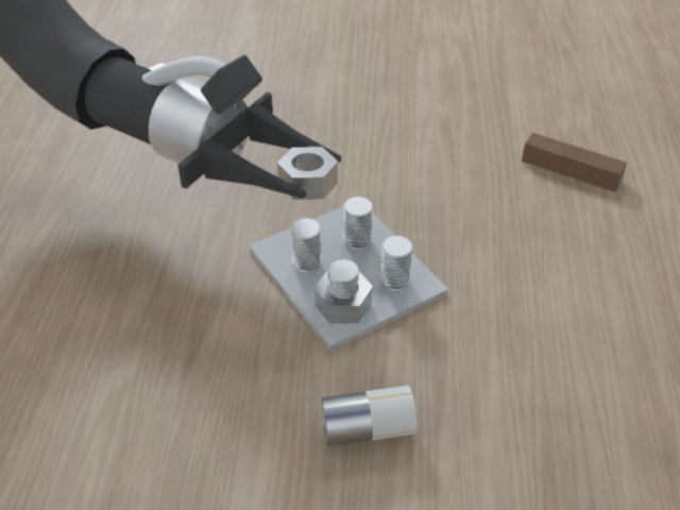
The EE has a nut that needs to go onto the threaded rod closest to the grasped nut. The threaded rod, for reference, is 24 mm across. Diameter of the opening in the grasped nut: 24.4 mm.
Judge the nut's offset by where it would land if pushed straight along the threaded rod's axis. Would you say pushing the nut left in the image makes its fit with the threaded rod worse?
No
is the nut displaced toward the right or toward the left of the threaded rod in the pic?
toward the right
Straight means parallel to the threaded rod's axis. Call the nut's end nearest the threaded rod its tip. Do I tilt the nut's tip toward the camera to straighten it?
No.
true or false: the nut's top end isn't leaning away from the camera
false
